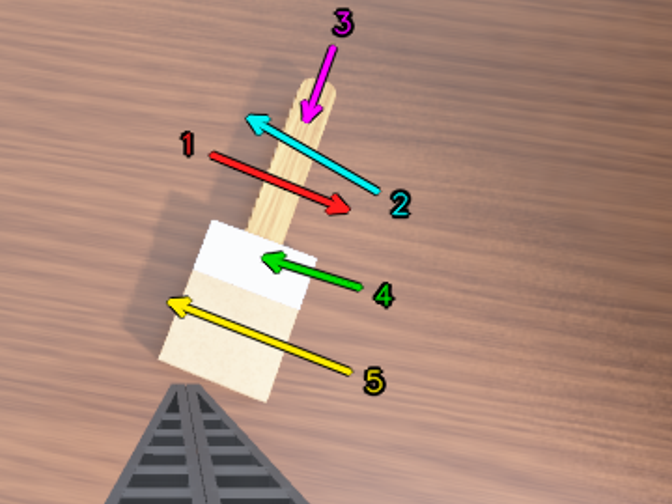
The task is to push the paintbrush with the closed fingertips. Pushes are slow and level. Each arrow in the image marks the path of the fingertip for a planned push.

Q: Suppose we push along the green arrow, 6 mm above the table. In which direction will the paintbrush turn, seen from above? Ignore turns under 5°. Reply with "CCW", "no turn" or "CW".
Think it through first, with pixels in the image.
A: The push goes from (359, 287) to (265, 258).
In the image, it goes mostly left.
The center of mass is at (256, 255).
The push's line passes through the center of mass.
Pushing left, through the center of mass, slides it with almost no turn.
Answer: no turn
